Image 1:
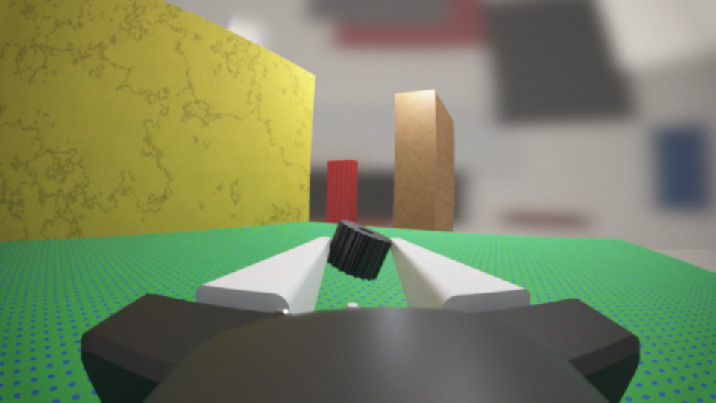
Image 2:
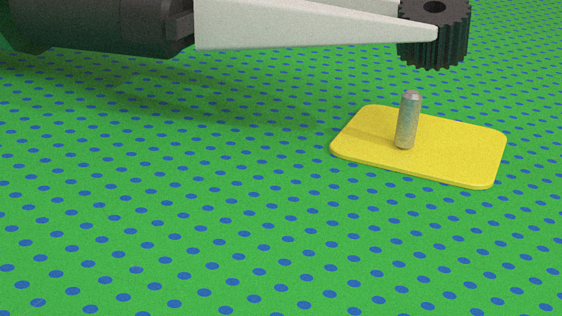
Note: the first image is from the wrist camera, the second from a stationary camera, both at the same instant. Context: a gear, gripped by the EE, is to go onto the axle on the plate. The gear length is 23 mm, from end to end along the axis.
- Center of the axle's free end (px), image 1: (352, 304)
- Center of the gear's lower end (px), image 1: (350, 267)
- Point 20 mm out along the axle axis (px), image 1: (353, 271)
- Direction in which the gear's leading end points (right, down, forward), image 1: [-0.37, 0.93, 0.05]
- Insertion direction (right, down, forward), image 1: [-0.03, 1.00, 0.01]
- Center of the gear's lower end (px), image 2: (431, 50)
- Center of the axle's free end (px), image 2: (412, 92)
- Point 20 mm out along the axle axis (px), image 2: (419, 50)
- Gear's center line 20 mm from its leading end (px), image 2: (434, 12)
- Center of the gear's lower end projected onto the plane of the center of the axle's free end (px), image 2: (423, 93)
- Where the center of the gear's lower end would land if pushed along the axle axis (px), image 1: (350, 301)
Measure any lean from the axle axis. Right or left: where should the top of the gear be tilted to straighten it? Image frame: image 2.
right
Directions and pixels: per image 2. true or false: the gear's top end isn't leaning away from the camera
true
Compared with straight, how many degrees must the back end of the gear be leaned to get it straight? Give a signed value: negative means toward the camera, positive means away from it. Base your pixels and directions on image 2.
+20°
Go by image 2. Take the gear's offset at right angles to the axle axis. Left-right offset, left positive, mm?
-5.0 mm
